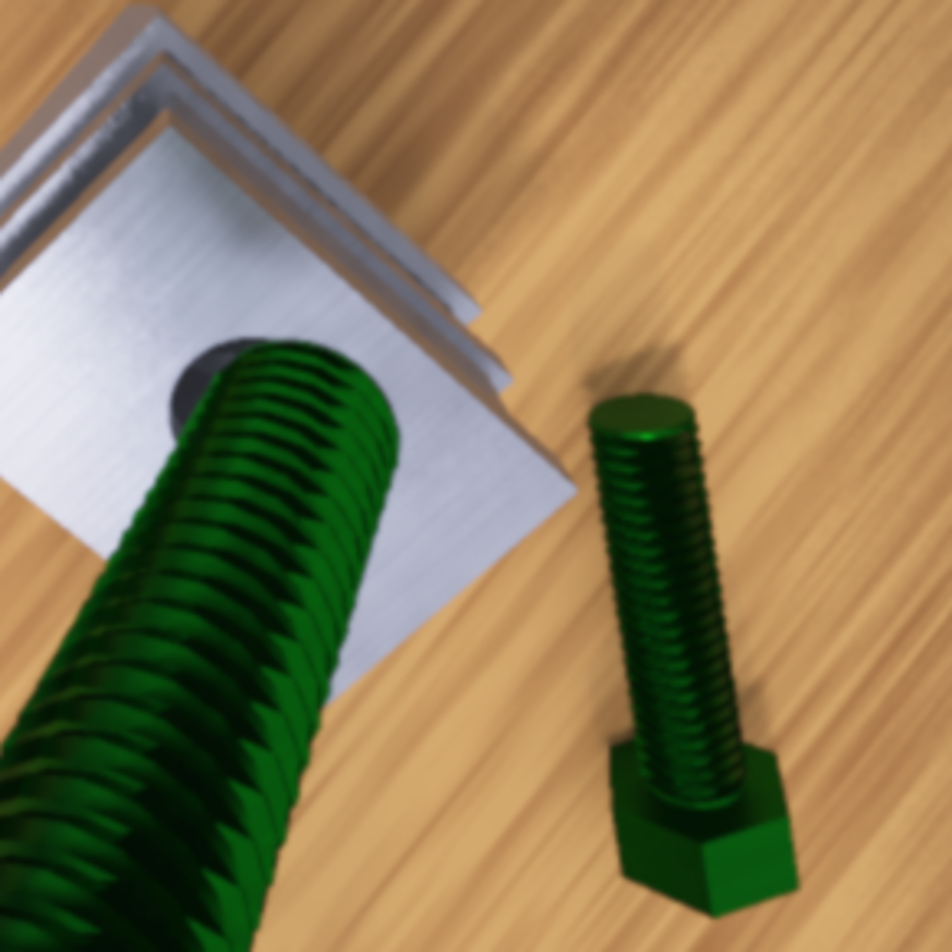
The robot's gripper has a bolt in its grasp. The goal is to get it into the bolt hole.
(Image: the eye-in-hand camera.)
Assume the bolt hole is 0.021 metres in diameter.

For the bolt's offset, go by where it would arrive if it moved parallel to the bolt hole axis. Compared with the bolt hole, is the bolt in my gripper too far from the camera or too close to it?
It's too close to the camera.

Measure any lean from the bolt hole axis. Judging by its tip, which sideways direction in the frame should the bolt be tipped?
Left

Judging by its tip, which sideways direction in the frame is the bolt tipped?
Right

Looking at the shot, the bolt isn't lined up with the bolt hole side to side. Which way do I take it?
Left

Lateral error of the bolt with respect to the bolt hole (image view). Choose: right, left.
Right

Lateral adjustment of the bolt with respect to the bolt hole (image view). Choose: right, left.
Left
